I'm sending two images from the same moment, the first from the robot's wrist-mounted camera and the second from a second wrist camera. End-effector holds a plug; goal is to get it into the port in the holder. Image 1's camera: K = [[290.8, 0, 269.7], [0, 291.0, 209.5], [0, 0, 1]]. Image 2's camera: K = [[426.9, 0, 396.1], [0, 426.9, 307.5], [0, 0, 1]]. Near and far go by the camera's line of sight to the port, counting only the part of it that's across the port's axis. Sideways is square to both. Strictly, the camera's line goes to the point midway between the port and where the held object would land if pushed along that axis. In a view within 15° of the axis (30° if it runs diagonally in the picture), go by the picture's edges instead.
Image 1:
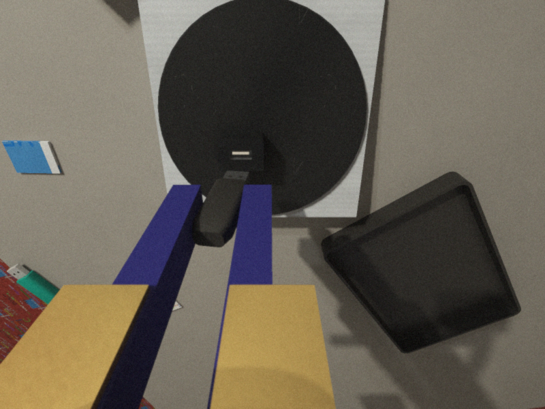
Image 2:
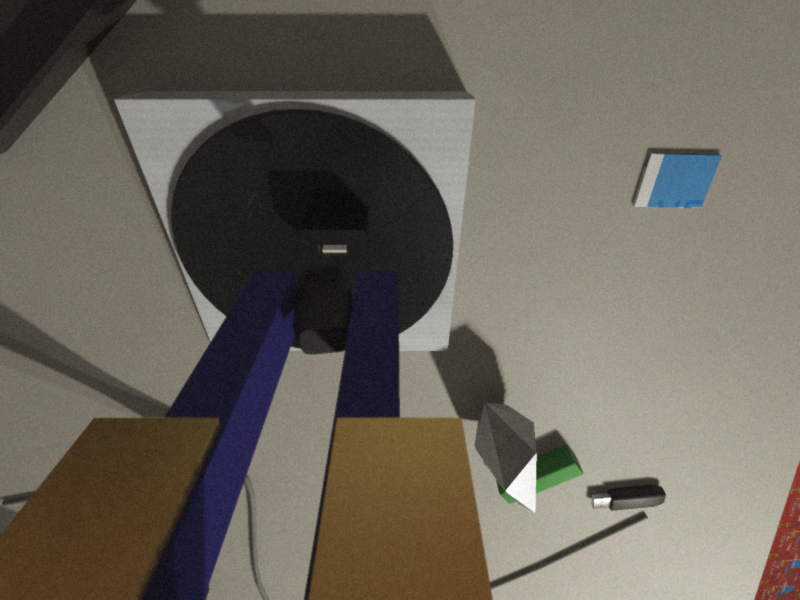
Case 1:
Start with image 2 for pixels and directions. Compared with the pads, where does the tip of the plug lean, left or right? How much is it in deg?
Left, 9 deg
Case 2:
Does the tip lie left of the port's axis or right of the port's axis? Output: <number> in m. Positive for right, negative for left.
-0.0020
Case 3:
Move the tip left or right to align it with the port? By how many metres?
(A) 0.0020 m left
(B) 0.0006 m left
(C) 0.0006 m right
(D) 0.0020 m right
D
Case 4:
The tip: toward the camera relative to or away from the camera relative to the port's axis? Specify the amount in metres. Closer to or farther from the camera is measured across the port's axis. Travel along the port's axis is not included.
Toward, 0.0052 m
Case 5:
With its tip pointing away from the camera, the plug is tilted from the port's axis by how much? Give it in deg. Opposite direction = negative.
15
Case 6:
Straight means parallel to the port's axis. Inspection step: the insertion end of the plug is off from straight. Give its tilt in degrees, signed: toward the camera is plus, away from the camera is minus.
-15°
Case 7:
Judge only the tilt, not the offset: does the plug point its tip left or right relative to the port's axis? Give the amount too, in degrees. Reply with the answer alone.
Left, 5 deg
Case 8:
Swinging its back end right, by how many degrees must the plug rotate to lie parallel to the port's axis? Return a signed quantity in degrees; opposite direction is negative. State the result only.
-5
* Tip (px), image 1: (238, 174)
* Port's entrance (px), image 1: (240, 154)
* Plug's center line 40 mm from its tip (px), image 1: (215, 223)
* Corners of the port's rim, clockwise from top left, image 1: (229, 150), (251, 150), (251, 159), (229, 159)
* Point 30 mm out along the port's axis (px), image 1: (234, 169)
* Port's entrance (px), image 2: (334, 250)
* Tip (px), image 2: (324, 268)
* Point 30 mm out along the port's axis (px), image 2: (324, 297)
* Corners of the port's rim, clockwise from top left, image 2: (317, 244), (349, 244), (350, 255), (319, 255)
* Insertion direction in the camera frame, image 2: [0.00, -0.65, 0.76]
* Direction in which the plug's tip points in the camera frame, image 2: [-0.15, -0.46, 0.88]
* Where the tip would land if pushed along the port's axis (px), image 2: (331, 238)
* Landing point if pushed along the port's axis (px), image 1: (241, 164)
